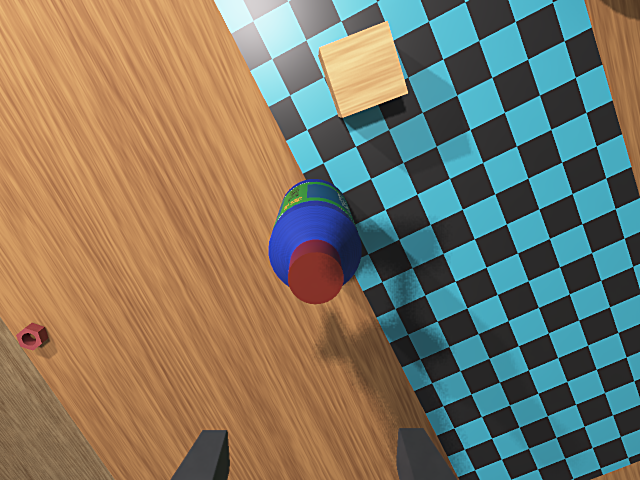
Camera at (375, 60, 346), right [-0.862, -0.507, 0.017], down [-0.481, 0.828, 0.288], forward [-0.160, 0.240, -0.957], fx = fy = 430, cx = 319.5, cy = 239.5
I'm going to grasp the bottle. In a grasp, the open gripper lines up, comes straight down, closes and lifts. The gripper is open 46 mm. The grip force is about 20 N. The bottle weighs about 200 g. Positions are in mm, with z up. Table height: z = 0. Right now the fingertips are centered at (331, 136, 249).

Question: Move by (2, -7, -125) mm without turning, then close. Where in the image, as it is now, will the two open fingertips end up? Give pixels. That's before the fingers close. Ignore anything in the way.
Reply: (273, 264) and (358, 264)

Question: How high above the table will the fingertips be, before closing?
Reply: 125 mm

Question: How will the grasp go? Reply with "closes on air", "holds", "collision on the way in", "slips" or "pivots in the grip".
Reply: holds
